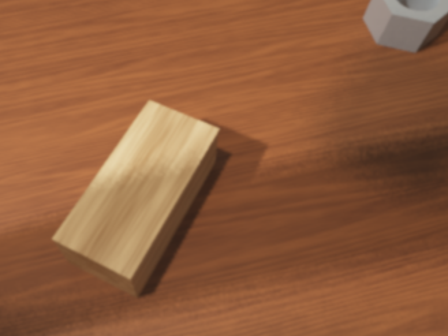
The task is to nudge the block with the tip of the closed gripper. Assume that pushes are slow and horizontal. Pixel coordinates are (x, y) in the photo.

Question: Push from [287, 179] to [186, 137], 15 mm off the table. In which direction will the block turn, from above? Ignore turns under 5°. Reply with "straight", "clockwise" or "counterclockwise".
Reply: counterclockwise
